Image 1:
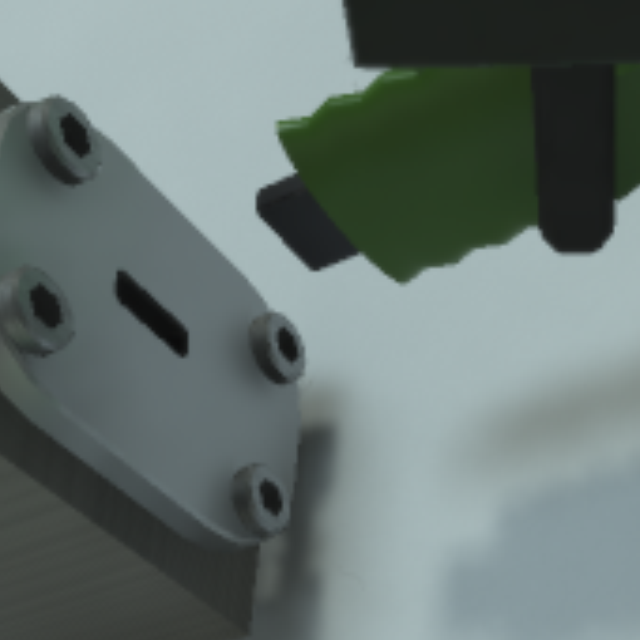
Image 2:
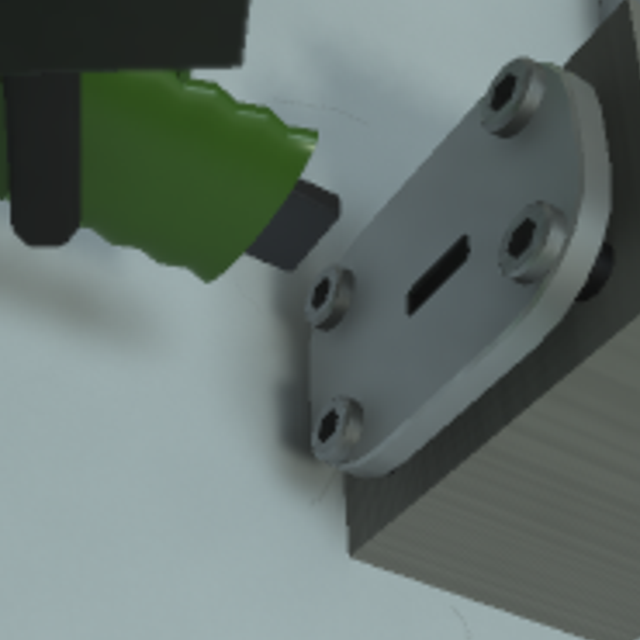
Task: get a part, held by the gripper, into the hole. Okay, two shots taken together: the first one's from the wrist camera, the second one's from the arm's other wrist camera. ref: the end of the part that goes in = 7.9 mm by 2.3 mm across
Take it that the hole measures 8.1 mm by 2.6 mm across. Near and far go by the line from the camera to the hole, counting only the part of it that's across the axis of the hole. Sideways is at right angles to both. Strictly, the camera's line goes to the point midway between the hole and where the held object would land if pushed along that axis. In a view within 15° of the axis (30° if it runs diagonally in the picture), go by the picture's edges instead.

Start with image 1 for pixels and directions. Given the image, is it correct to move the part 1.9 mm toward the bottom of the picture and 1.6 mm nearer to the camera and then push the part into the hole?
Yes. It's already straight, so go ahead.
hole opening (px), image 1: (152, 314)
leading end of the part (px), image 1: (285, 232)
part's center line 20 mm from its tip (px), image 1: (497, 142)
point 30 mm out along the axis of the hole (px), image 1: (452, 192)
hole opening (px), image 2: (436, 276)
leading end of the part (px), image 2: (315, 235)
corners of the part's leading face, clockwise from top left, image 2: (341, 193), (343, 214), (289, 275), (288, 255)
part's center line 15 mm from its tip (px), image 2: (167, 171)
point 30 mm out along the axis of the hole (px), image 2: (156, 148)
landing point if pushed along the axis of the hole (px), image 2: (442, 292)
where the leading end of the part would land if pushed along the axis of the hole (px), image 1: (152, 288)
